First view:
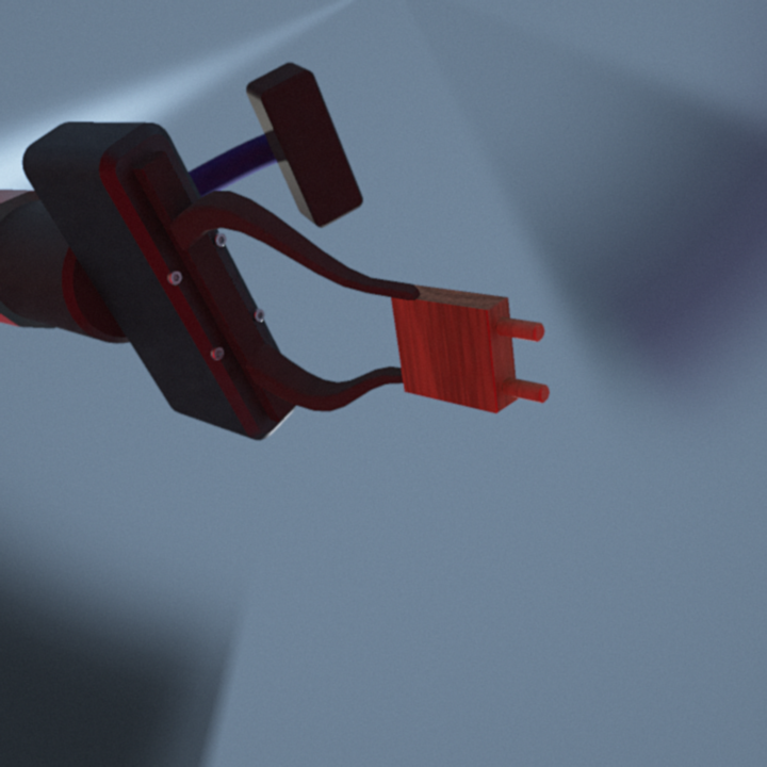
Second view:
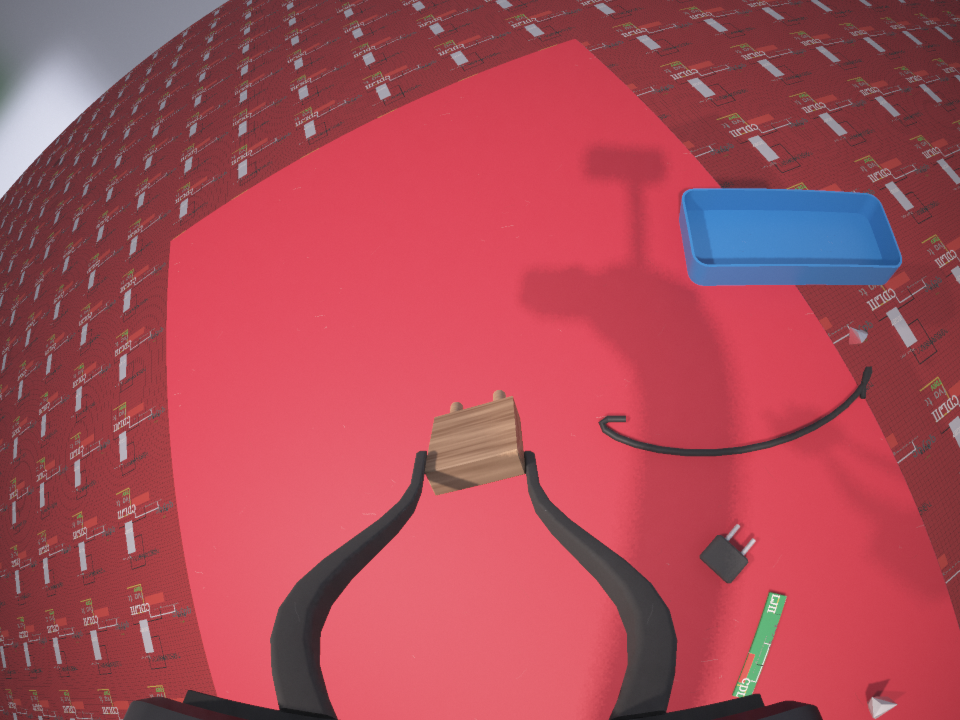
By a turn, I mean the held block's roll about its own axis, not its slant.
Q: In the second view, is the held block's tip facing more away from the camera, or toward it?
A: Away
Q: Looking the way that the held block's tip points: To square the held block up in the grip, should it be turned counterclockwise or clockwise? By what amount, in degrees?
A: 18° clockwise
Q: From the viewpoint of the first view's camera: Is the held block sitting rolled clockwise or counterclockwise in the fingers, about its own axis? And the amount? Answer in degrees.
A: 18° clockwise
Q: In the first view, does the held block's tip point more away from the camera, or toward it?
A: Toward
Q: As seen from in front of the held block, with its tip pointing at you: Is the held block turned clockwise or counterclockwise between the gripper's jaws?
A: Clockwise
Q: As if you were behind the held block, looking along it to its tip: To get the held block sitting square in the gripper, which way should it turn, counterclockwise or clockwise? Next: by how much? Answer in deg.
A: 18° clockwise
